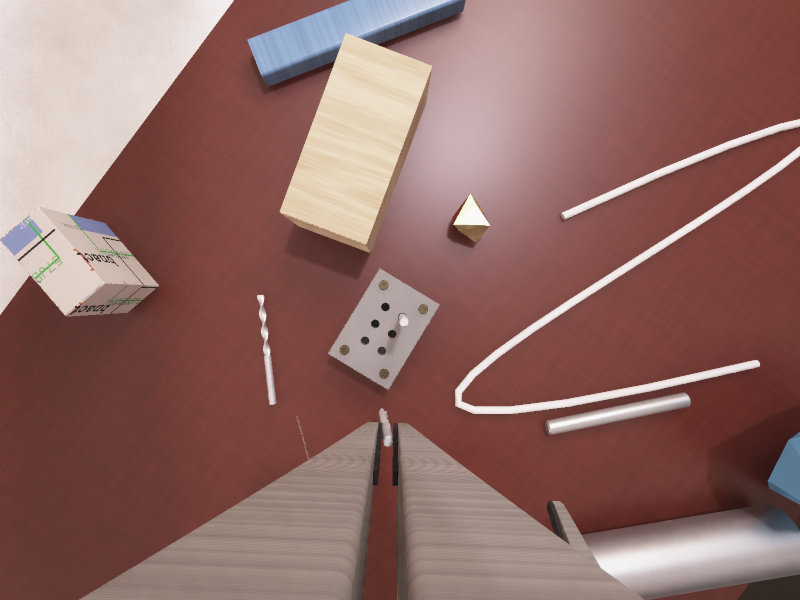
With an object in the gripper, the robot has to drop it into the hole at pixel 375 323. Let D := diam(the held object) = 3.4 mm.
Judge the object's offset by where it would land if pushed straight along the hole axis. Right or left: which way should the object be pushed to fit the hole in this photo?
It should be pushed to the left.
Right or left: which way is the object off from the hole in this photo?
It's off to the right.
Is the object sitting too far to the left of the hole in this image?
No
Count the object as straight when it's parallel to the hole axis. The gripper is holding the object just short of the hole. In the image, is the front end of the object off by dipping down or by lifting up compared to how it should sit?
down
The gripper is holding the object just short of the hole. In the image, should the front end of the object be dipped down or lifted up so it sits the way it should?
up
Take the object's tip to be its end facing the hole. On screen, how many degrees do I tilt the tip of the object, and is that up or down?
4°, up
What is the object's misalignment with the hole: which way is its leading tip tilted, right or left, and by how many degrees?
Left, 3 degrees
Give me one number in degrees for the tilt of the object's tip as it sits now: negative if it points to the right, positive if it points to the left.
+3°
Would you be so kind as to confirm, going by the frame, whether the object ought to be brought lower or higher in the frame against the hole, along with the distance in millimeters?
Higher, 37.3 mm
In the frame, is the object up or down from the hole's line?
It's down from the line in the frame.
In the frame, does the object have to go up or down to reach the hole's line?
It has to go up in the frame.
